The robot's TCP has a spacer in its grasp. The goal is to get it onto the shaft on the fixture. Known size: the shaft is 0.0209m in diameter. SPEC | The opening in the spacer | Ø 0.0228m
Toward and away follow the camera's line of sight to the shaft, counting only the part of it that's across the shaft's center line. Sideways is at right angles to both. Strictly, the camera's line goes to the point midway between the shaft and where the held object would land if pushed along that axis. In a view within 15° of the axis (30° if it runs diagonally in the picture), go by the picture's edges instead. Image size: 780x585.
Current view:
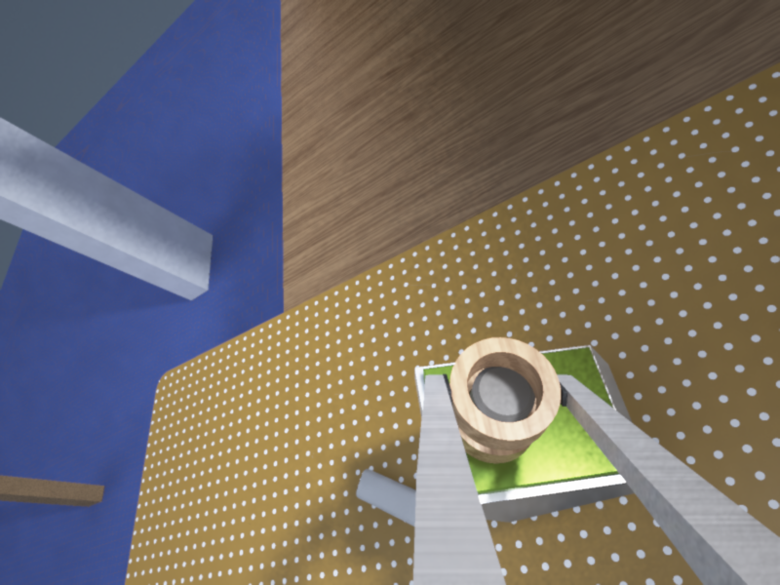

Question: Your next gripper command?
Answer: Move the spacer 5.1 mm to the far side. Then push it straight on.
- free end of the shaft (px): (504, 390)
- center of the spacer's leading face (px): (499, 398)
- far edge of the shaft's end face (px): (514, 369)
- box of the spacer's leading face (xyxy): [448, 352, 552, 450]
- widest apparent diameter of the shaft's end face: 53 px
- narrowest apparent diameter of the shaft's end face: 46 px
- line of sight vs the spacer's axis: 23°
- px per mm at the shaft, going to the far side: 2.7
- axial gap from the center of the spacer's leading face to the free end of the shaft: 3.5 mm
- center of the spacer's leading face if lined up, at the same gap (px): (506, 386)
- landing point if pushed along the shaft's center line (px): (498, 402)
